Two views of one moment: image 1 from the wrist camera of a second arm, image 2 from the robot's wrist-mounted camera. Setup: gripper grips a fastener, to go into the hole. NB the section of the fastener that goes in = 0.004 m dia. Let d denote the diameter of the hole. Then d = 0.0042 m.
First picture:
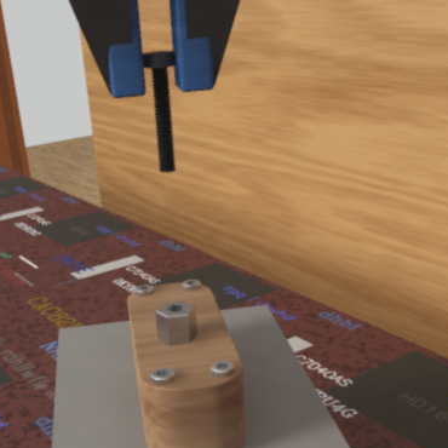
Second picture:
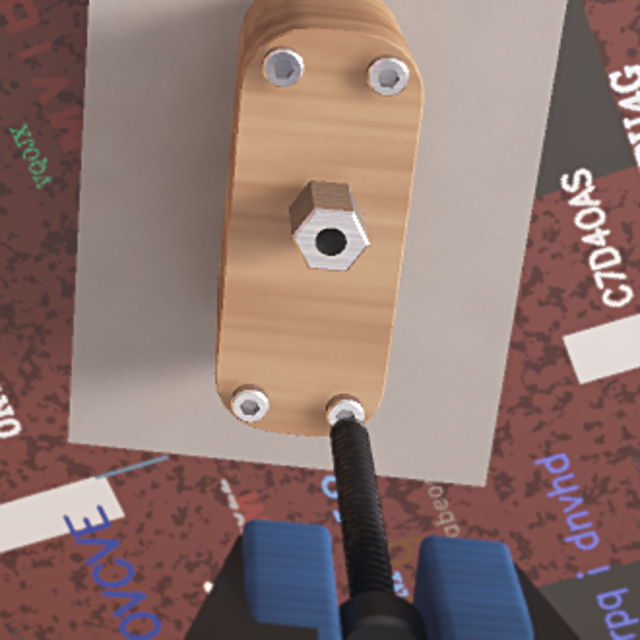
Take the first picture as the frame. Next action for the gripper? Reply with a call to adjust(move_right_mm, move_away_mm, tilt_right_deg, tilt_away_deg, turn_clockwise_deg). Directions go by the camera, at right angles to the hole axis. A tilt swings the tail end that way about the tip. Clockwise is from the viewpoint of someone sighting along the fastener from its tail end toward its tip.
adjust(-0.7, -1.9, 0, 0, 0)
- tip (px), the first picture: [167, 170]
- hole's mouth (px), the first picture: [175, 308]
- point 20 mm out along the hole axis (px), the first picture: [169, 232]
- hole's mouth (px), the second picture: [330, 241]
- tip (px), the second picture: [348, 432]
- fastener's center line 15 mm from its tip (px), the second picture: [366, 551]
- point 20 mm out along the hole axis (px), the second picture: [345, 333]
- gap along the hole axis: 34.2 mm
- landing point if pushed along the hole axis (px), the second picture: [322, 253]
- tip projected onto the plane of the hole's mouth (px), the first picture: [178, 305]
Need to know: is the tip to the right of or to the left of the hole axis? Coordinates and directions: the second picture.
left
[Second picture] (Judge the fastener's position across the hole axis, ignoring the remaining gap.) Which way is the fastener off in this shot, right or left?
It's off to the left.
